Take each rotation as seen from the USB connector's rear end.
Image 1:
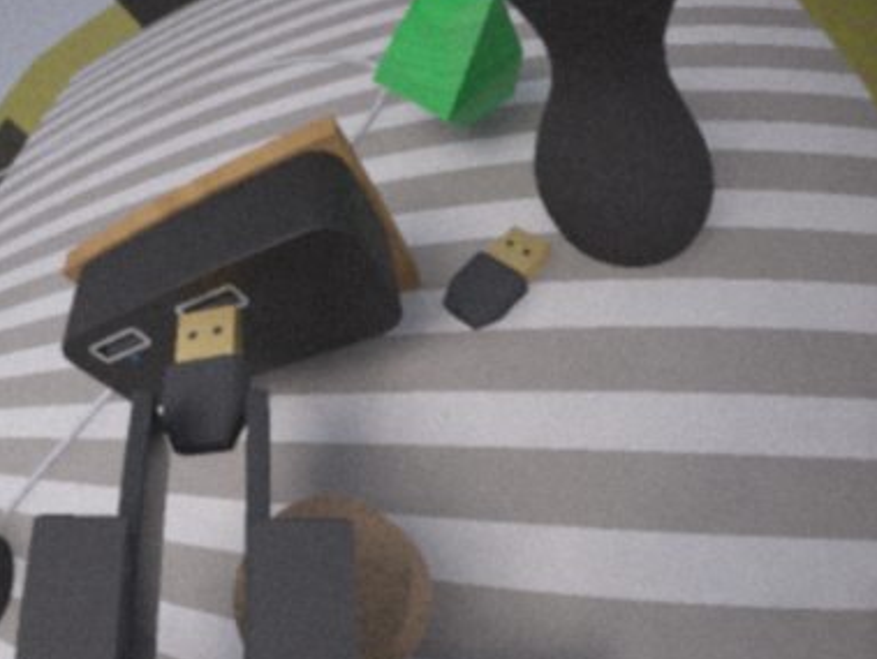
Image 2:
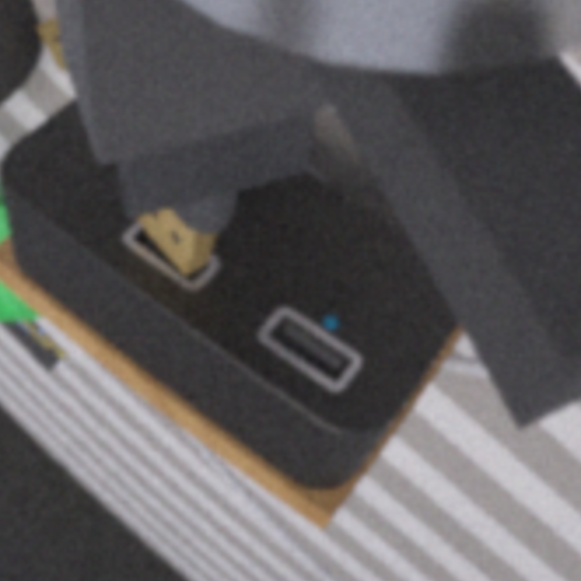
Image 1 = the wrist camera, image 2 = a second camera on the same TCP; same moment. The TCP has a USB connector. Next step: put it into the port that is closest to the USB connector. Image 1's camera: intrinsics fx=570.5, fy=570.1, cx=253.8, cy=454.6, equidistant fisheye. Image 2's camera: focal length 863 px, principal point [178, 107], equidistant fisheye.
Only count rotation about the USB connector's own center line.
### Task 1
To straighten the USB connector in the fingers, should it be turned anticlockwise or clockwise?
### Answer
clockwise
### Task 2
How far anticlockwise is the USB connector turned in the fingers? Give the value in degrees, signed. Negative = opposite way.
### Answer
18.8
